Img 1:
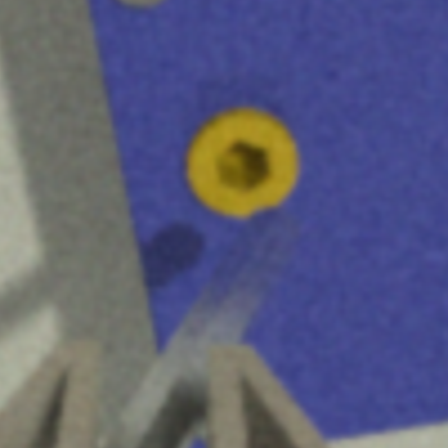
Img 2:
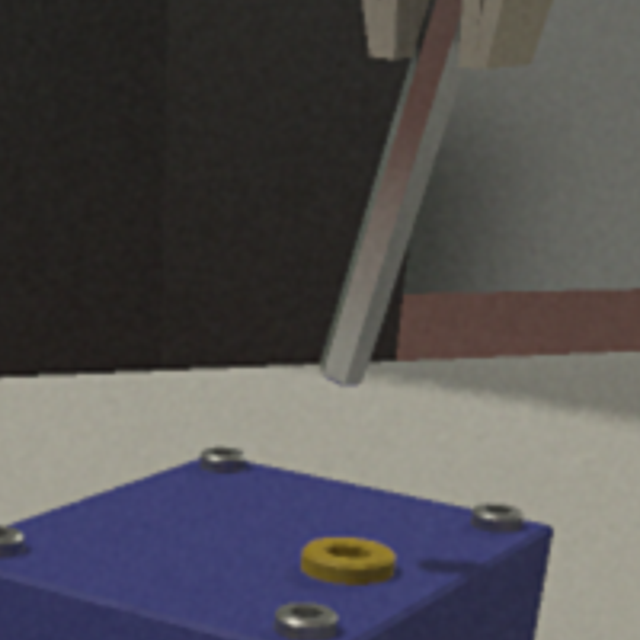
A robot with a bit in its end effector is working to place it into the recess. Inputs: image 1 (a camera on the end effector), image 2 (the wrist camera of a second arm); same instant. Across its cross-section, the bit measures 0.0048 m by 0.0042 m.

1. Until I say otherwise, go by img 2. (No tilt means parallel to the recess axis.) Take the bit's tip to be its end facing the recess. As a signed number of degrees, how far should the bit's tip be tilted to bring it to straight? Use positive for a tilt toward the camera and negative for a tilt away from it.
+12°
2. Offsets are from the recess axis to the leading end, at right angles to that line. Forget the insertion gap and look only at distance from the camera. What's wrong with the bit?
Too close to the camera.
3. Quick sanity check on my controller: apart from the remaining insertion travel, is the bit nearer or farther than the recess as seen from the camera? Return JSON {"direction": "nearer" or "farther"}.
{"direction": "nearer"}
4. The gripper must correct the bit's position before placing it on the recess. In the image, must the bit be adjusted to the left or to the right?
To the right
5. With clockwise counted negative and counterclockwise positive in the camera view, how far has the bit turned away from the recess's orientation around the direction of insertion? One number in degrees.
-22°
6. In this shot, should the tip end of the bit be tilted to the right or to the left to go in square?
It should be tilted to the right.
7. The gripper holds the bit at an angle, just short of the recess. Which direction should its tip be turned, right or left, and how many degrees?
Right, 13 degrees
